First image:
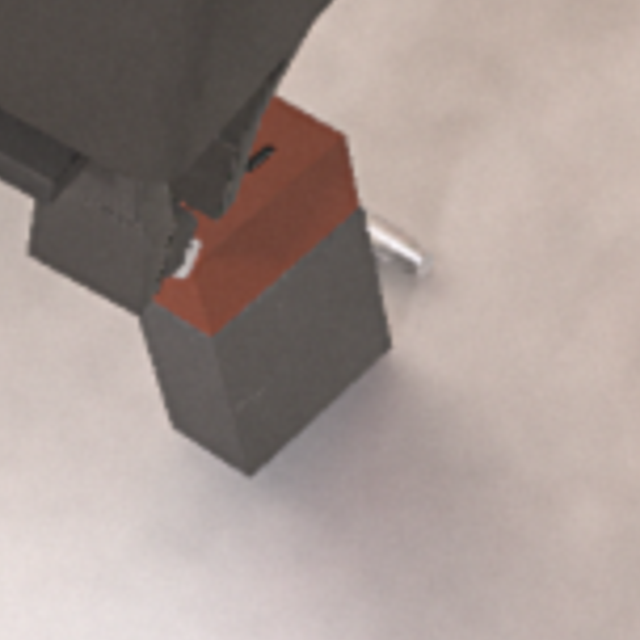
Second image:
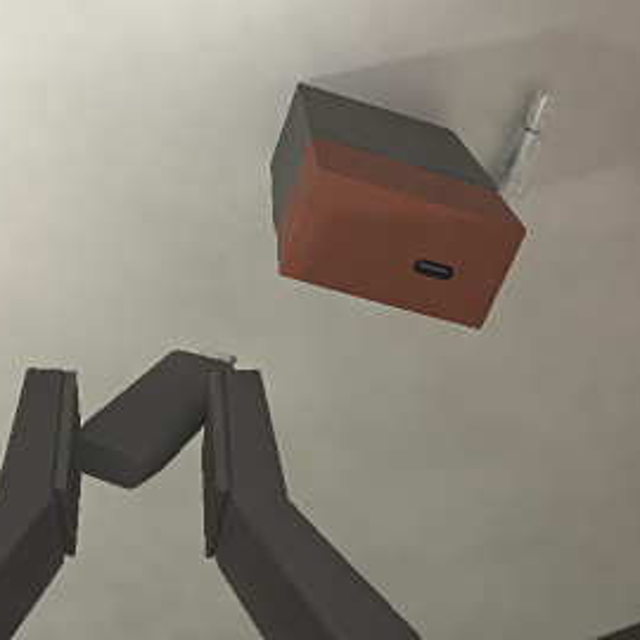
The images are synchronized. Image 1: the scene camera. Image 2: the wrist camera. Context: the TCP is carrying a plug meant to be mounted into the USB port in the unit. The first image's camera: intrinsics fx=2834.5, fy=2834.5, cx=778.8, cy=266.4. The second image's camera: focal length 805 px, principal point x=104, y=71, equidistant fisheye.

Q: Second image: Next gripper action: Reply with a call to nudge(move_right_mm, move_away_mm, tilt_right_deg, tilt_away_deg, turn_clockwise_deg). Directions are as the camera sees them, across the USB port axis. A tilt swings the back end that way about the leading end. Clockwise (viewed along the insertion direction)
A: nudge(43.9, -0.7, 19, 11, 16)
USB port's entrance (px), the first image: x=258, y=158
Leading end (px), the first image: x=189, y=259
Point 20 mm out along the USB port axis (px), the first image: x=242, y=90
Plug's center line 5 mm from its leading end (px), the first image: x=177, y=249
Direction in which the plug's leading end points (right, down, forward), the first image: [0.25, 0.38, 0.89]
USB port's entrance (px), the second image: x=433, y=269
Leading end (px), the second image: x=218, y=356
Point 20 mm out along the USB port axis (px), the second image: x=454, y=318
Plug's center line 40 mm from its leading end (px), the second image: x=106, y=461
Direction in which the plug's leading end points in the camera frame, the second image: [0.52, -0.10, 0.85]
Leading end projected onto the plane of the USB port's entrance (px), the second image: x=222, y=311
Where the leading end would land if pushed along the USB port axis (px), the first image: x=205, y=317

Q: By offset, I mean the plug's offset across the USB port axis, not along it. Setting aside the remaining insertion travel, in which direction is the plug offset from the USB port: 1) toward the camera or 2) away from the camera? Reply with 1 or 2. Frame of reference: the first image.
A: 1

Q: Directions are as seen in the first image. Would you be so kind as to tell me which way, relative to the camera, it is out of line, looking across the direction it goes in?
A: Toward the camera

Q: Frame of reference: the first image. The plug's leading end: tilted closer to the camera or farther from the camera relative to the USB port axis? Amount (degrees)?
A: Farther, 13.2°

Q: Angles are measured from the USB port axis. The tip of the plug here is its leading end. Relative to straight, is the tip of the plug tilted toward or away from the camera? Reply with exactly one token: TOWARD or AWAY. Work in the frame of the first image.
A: AWAY
